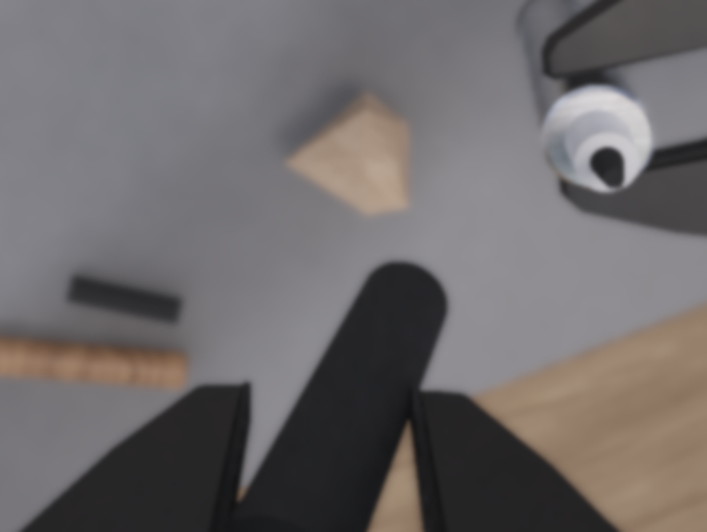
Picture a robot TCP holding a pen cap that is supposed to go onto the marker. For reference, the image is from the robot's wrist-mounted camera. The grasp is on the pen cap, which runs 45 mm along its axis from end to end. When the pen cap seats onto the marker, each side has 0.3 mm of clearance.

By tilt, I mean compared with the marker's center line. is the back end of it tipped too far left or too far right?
left
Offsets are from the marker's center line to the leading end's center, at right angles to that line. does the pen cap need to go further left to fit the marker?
no
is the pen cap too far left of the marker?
yes
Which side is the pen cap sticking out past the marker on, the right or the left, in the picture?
left
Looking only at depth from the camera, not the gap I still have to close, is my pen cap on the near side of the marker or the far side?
It's on the far side.
